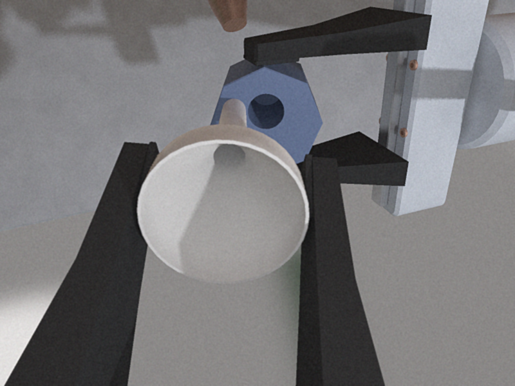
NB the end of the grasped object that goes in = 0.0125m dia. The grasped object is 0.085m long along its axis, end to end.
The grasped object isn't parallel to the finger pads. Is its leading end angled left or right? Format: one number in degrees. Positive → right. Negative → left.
-2
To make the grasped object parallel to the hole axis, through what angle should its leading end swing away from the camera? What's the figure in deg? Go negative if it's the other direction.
0
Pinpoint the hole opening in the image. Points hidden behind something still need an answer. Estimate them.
(266, 111)
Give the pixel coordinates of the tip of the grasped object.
(234, 110)
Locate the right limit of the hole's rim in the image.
(284, 114)
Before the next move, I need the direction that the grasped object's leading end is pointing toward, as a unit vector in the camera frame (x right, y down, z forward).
[-0.02, -0.50, 0.87]
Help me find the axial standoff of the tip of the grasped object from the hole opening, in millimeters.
0
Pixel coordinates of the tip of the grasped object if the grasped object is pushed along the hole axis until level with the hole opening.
(234, 109)
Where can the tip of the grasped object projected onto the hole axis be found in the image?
(266, 112)
